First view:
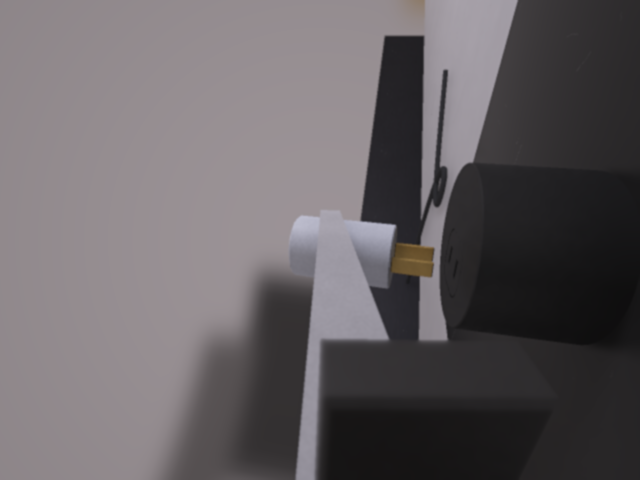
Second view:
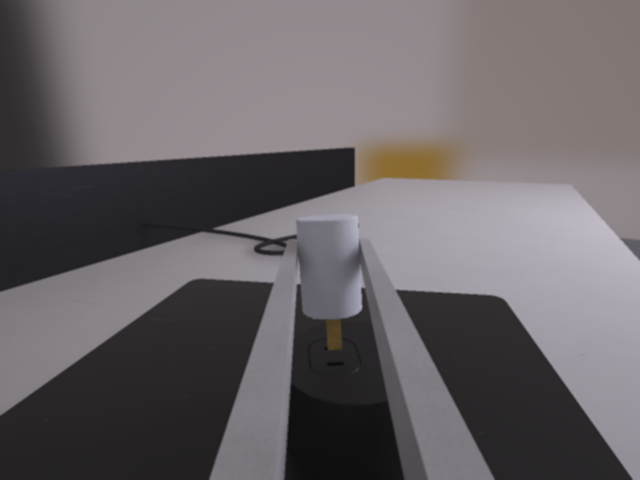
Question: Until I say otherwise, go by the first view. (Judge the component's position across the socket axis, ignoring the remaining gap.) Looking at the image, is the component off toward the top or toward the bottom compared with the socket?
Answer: It's off toward the bottom of the image.
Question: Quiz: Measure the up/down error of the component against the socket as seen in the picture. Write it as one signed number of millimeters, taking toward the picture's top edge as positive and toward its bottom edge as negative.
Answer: -0.8 mm
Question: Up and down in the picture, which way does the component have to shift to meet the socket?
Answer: Up
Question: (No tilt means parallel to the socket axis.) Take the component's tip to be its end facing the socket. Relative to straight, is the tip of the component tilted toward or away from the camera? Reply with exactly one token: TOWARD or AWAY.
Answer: TOWARD
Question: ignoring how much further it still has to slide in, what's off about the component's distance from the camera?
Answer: it's too close
